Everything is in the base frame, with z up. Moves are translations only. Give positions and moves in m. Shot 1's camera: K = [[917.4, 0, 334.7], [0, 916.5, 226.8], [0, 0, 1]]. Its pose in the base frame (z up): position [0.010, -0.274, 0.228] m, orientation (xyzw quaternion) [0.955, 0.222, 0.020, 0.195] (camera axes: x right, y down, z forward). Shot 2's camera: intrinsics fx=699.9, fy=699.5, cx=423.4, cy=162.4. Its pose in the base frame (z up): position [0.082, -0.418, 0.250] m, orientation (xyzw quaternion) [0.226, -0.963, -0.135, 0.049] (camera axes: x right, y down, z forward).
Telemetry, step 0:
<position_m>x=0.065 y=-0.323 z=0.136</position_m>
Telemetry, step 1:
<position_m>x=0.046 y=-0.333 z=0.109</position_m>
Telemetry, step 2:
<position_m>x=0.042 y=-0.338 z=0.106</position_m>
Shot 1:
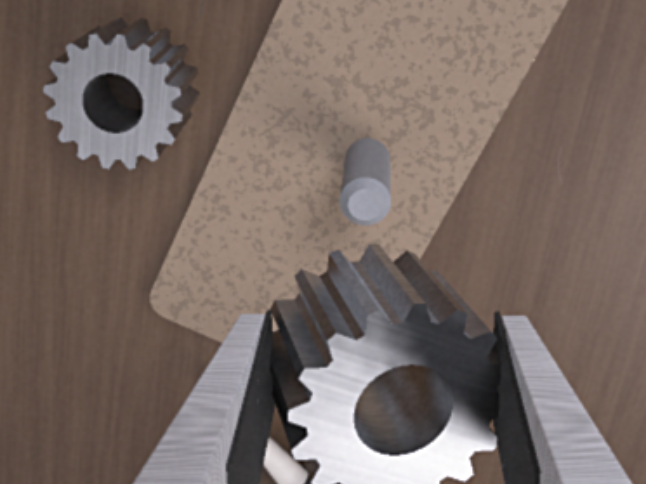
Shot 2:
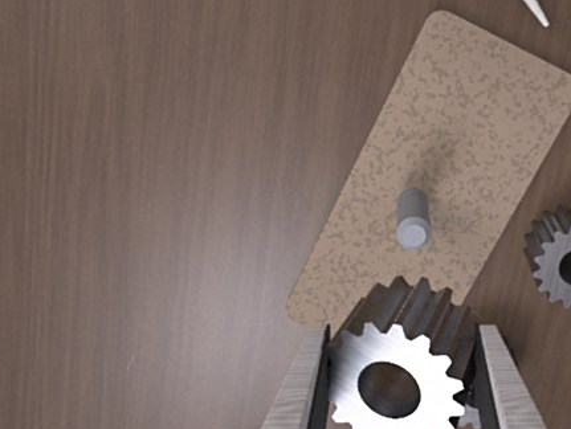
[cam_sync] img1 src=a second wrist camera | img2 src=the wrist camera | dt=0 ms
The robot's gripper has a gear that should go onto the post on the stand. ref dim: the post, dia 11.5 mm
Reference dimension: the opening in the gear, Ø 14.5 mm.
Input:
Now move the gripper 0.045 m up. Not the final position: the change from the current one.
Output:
x=0.000 y=0.000 z=0.045

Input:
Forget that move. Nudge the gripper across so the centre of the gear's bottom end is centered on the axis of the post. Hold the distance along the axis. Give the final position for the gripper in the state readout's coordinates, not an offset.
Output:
x=0.042 y=-0.339 z=0.106
